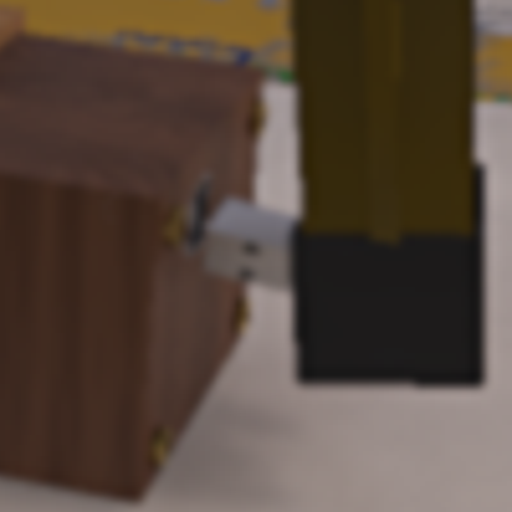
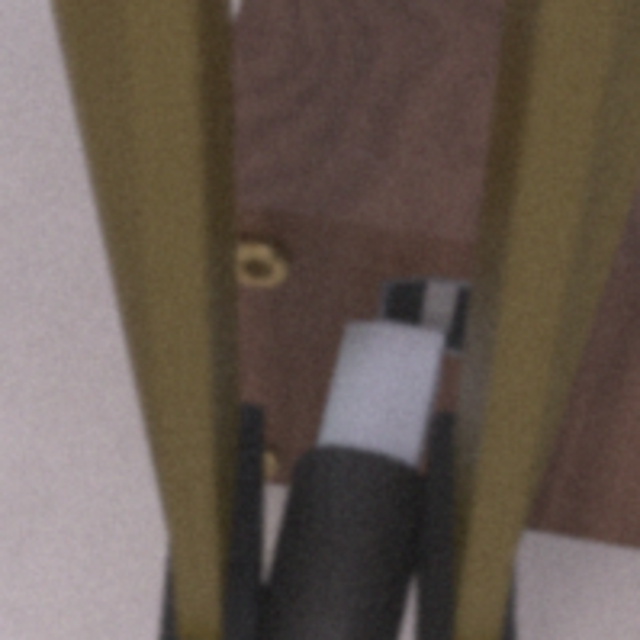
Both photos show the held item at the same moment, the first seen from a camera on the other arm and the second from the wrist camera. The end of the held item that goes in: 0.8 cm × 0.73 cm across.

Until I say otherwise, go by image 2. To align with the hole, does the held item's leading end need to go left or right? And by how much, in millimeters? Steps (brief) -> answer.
Tip at (395, 347), hole at (437, 315)
Gap along the axis ≈ 2.7 mm
Pushed straight in, it lands at (401, 317)
Its miss has a component of 35.1 px left
Scale that way ≈ 13.12 px/mm
Offset = 35.1 / 13.12 = 2.7 mm
Final answer: 2.7 mm right
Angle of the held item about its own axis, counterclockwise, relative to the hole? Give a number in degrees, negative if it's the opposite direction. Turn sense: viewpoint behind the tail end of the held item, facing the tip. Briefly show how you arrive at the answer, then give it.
Across its tip, its midline runs from (348, 338) to (442, 355)
Matched to the hole, that would run from (348, 337) to (442, 356)
So it's rolled about 2° counterclockwise
Final answer: +2
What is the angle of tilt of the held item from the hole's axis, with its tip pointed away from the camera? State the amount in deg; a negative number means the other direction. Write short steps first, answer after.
Tip at (395, 347)
20 mm back along its center line: (339, 585)
If it were straight, that would be at (349, 575)
The difference has a component of 12.3 px farther from the camera
At about 6.25 px/mm, that's 12.3 / 6.25 = 2.0 mm
Its tail end leans asin(2.0 / 20) = 6° that way, so its tip points closer to the camera
Final answer: -6
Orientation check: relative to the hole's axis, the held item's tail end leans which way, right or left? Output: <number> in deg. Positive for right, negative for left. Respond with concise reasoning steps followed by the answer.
Tip at (395, 347)
20 mm back along its center line: (339, 585)
If it were straight, that would be at (349, 575)
The difference has a component of 8.1 px left
At about 13.8 px/mm, that's 8.1 / 13.8 = 0.6 mm
Its tail end leans asin(0.6 / 20) = 2° that way, so its tip points right
Final answer: -2
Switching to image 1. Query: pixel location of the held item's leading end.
(213, 237)
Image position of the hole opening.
(198, 217)
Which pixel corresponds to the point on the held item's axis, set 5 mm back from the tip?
(252, 248)
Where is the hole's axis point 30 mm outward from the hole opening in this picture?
(438, 257)
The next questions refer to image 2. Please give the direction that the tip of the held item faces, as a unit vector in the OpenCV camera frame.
[0.24, -0.91, 0.34]
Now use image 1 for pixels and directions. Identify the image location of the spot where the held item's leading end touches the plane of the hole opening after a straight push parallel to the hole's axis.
(191, 233)
